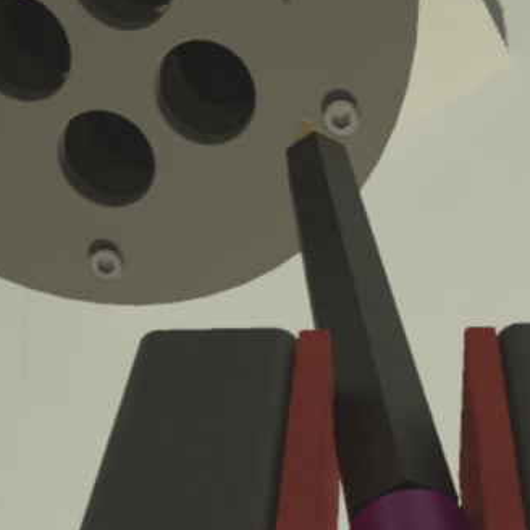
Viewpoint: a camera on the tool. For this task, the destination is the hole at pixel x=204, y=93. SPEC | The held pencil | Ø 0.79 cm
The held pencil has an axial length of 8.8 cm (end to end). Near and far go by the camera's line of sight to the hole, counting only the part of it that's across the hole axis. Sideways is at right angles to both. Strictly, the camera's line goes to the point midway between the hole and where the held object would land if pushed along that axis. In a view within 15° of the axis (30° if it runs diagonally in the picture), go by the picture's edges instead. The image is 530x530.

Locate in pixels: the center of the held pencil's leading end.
[305, 121]
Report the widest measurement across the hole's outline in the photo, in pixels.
108
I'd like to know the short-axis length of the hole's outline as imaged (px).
96
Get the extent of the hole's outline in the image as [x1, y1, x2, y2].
[154, 40, 255, 143]
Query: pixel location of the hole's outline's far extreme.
[188, 138]
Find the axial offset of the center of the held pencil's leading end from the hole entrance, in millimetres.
12.8
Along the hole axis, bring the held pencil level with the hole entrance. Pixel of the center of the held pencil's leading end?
[312, 93]
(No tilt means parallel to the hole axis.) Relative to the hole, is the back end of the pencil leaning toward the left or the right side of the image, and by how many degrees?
Toward the right side, 8.3 degrees
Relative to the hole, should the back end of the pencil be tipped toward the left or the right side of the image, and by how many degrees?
Toward the left side, 8.3 degrees
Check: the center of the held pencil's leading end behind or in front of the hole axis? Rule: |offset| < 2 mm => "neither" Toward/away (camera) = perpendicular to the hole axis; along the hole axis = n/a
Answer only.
In front
